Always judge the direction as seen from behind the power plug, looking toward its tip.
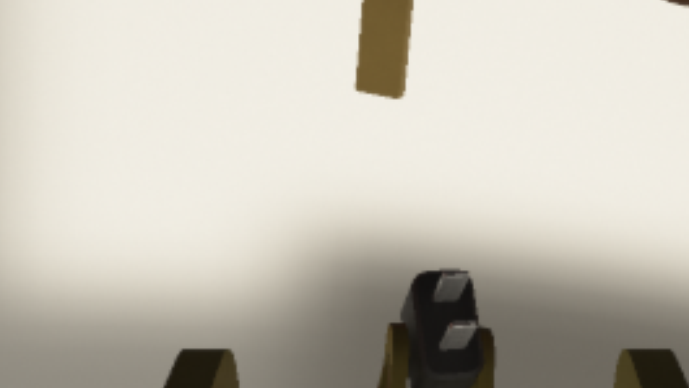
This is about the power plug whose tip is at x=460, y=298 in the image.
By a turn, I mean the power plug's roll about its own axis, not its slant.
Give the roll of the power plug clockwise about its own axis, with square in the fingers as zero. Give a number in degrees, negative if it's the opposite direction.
8.2
